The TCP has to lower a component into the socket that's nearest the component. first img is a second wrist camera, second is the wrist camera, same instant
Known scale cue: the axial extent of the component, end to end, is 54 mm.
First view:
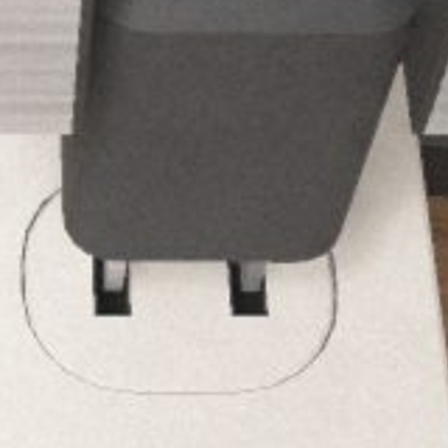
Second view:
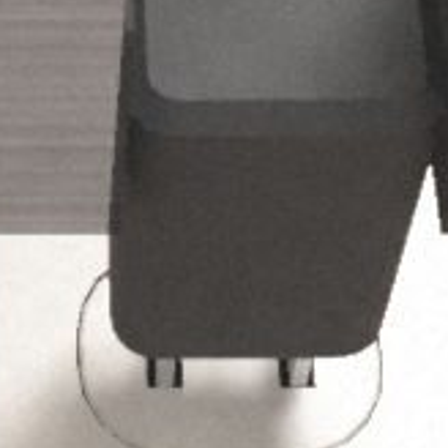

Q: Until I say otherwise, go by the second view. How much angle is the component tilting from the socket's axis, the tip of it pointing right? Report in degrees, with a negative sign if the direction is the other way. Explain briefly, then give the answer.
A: Tip at x=229, y=359
50 mm back along its center line: x=278, y=51
If it were straight, that would be at x=288, y=51
The difference has a component of 10.4 px left
At about 13.38 px/mm, that's 10.4 / 13.38 = 0.8 mm
Its top leans asin(0.8 / 50) = 1° that way, so its tip points right
=> 1
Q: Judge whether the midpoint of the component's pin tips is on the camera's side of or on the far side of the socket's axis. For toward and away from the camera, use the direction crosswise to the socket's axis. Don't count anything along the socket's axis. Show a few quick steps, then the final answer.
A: The second view: tip at x=229, y=359, socket at x=229, y=349
The first view: tip at x=179, y=262, socket at x=178, y=275
Let g be the gap along the axis, d the offset away from the second view's camera, and s the offset to the right in the second view
s ≈ 0.2 mm
In the second view it looks -1.0 mm out along the axis: 0.48 g + 0.88 d = -1.0
In the first view it looks 1.2 mm out along the axis: 0.46 g - 0.89 d + 0.01 s = 1.2
Solving: g = 0.2 mm, d = -1.2 mm
=> Camera's side
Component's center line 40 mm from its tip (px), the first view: x=231, y=23
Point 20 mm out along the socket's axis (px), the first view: x=198, y=168
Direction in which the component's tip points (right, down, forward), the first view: [-0.02, 0.53, 0.85]
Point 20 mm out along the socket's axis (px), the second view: x=249, y=243
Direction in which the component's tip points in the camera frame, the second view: [0.02, 0.53, 0.85]
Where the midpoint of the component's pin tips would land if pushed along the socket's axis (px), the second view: x=228, y=360
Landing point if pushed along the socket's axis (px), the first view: x=179, y=263
